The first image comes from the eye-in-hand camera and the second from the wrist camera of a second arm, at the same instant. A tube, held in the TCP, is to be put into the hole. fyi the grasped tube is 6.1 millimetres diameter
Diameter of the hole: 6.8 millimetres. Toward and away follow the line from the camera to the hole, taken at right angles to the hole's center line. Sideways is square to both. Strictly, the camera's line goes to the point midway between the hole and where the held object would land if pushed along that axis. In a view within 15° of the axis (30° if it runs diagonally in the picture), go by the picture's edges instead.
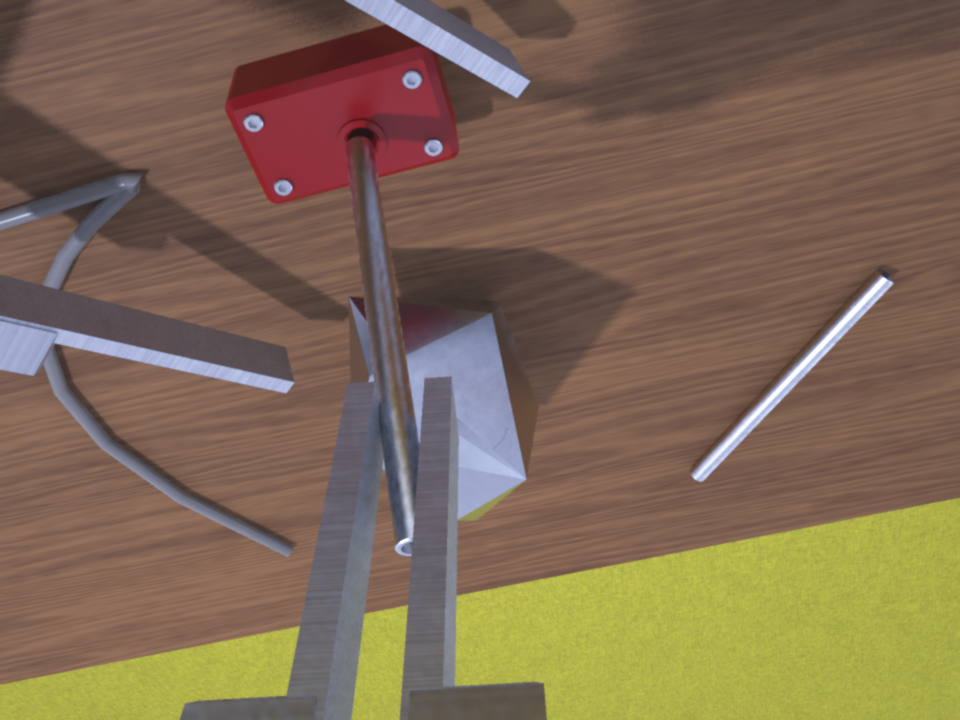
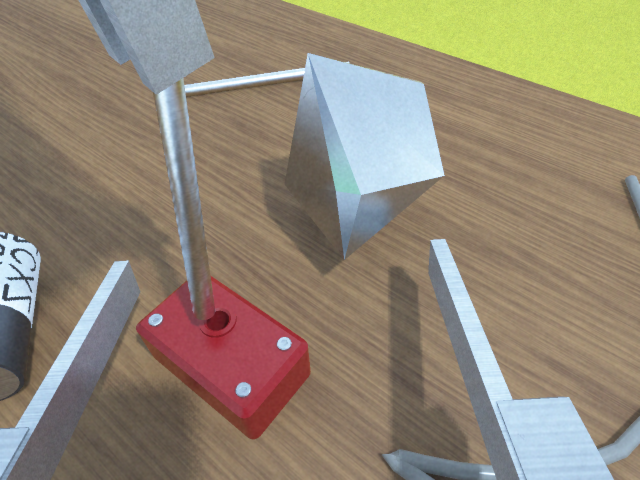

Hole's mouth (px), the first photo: (361, 142)
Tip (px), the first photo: (359, 148)
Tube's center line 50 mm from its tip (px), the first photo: (383, 322)
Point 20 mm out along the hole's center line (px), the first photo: (360, 190)
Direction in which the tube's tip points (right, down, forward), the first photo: [-0.17, -0.78, 0.60]
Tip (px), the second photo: (204, 311)
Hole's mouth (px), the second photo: (217, 319)
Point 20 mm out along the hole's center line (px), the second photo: (202, 279)
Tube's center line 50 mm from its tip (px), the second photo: (179, 154)
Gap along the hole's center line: 7 mm
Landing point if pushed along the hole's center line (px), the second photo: (209, 325)
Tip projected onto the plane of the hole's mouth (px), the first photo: (359, 131)
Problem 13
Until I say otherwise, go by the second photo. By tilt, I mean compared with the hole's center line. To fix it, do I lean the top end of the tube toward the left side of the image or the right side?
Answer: Left side
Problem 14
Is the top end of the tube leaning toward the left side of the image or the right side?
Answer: Right side
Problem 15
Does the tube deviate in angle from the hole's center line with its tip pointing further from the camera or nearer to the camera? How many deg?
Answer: Nearer, 7°
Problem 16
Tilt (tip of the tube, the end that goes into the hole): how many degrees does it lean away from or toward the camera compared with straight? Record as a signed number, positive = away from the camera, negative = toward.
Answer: -7°
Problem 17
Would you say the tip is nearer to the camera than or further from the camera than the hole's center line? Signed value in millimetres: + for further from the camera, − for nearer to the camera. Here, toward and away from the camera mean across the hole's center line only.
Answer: -1
